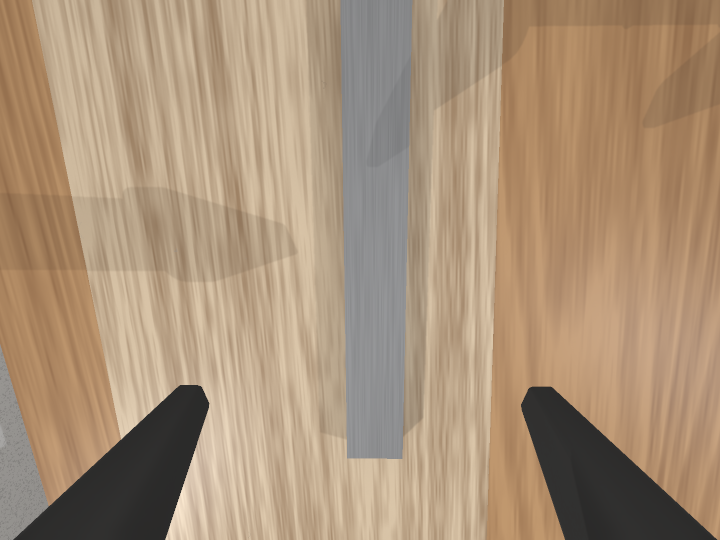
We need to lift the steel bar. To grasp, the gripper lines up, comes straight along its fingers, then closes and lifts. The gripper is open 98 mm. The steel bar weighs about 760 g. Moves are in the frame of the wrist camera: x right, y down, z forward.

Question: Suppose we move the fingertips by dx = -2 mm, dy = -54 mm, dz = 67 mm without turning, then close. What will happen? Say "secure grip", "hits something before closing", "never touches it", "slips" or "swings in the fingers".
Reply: secure grip

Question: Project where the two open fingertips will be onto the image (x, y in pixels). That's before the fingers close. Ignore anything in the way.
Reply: (262, 239) and (456, 239)

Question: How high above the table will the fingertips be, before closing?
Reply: 5 mm
